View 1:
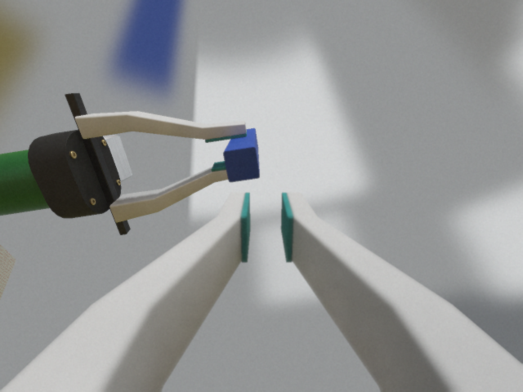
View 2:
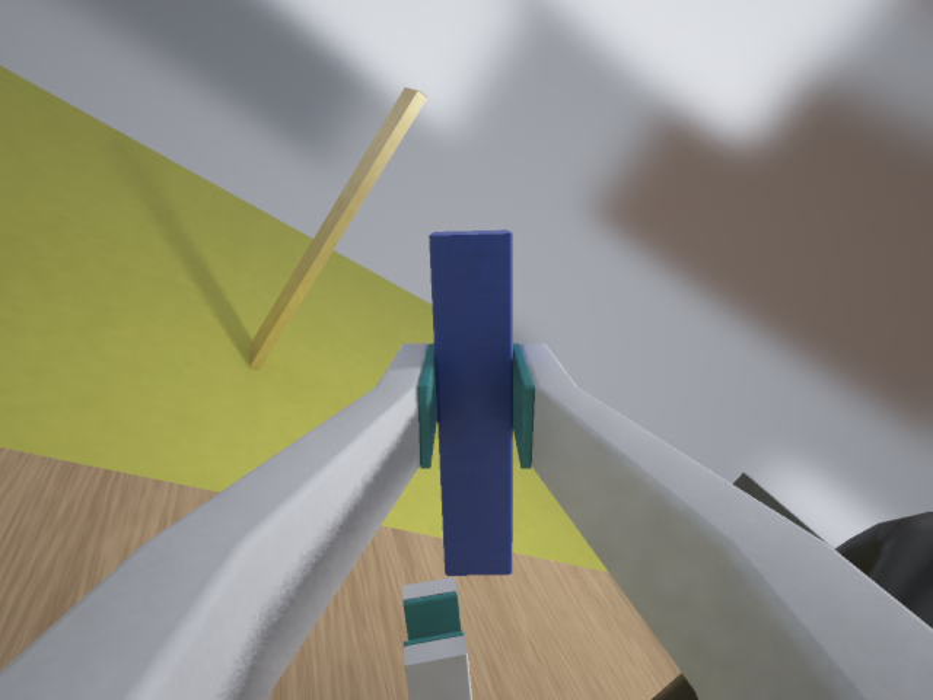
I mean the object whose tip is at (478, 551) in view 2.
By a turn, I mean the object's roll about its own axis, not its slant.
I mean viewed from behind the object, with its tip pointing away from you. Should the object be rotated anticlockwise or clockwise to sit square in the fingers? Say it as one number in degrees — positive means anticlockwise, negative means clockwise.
0
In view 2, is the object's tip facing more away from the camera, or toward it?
away
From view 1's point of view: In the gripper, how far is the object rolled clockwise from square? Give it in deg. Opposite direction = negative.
0
